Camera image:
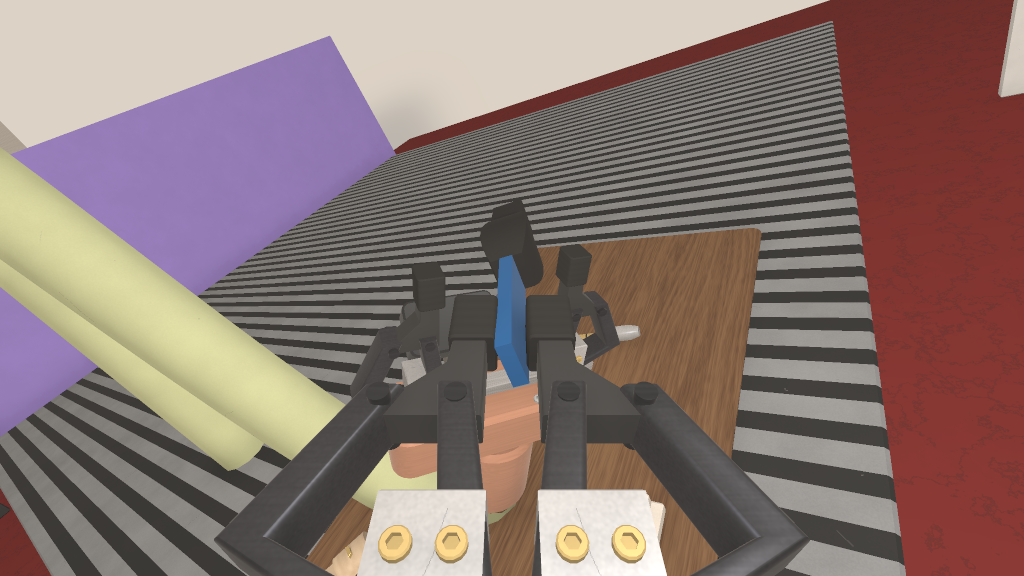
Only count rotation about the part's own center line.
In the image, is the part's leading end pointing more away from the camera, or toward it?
Away

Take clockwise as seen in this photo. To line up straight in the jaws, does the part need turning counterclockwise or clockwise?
Clockwise

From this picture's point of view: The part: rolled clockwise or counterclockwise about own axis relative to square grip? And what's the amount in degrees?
Counterclockwise, 19.0°

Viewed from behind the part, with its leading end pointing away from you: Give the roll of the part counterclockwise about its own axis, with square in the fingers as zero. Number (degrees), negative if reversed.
19.0
